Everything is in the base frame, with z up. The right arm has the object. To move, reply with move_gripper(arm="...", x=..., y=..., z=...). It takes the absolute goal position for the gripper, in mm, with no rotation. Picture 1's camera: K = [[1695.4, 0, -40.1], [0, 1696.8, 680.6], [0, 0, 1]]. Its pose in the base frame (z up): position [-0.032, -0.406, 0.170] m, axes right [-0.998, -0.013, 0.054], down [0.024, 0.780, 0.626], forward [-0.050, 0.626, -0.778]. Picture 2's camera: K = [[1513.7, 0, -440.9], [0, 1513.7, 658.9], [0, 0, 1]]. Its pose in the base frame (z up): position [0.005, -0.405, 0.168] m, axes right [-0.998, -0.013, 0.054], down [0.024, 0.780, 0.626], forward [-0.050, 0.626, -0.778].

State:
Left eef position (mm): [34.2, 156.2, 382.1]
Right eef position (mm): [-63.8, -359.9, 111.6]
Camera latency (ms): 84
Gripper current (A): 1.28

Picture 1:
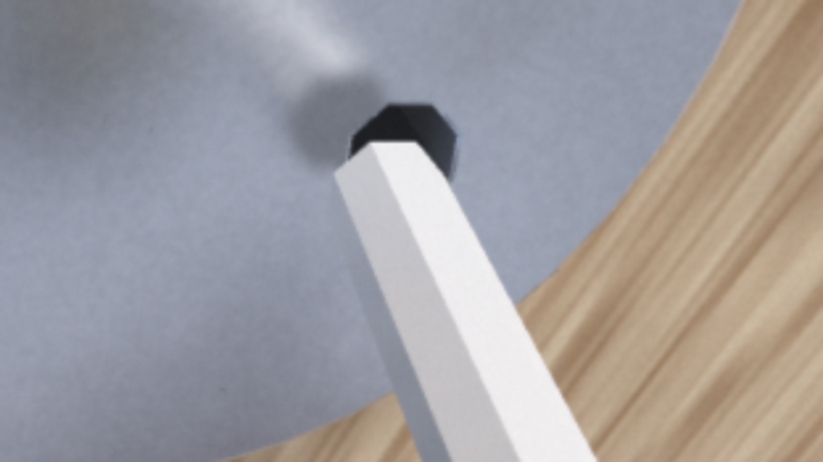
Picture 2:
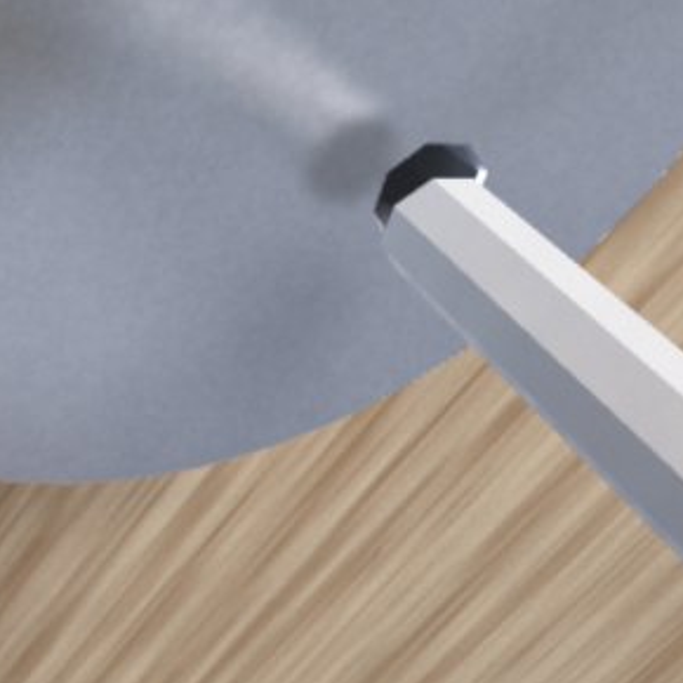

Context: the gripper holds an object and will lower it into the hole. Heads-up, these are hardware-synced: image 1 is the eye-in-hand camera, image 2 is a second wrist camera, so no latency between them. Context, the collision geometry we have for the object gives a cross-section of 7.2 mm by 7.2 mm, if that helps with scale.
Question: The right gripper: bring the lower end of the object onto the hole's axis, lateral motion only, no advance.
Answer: move_gripper(arm="right", x=-66.8, y=-359.8, z=111.6)
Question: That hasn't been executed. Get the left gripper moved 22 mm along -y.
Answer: move_gripper(arm="left", x=34.2, y=134.2, z=382.1)
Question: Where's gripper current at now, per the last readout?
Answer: 1.28 A
